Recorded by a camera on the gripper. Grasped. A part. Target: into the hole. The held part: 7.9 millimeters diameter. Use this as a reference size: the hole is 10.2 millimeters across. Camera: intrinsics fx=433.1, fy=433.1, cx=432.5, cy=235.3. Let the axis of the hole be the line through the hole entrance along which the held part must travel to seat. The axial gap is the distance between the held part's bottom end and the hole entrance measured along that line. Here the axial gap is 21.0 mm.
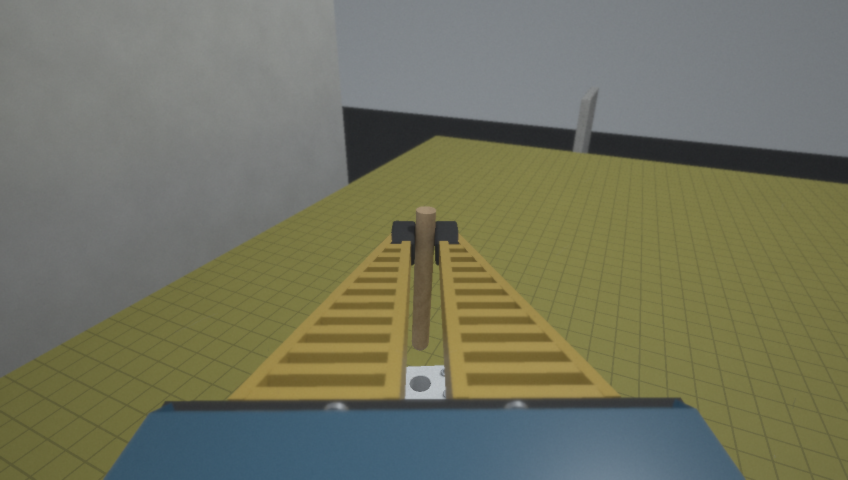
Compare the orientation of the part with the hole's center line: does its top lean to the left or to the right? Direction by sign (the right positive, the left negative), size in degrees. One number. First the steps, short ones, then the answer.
Tip at (420,348)
50 mm back along its center line: (424,253)
If it were straight, that would be at (419,254)
The difference has a component of 4.5 px to the right
At about 2.42 px/mm, that's 4.5 / 2.42 = 1.9 mm
Its top leans asin(1.9 / 50) = 2° that way, so its tip points to the left
Answer: 2

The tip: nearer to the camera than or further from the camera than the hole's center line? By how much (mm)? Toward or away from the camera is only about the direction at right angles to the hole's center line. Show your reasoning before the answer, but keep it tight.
Tip at (420,348), hole at (420,383)
Gap along the axis ≈ 21.0 mm
Pushed straight in, it lands at (420,381)
Its miss has a component of 1.5 px further from the camera
Scale that way ≈ 1.55 px/mm
Offset = 1.5 / 1.55 = 1.0 mm
Answer: further, 1.0 mm

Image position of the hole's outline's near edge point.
(420,391)

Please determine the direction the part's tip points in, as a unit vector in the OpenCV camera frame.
[-0.05, 0.90, 0.44]

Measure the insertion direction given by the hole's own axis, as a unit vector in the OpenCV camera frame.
[-0.01, 0.89, 0.45]

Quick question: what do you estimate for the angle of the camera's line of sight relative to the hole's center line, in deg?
44°

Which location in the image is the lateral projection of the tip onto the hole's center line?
(420,349)
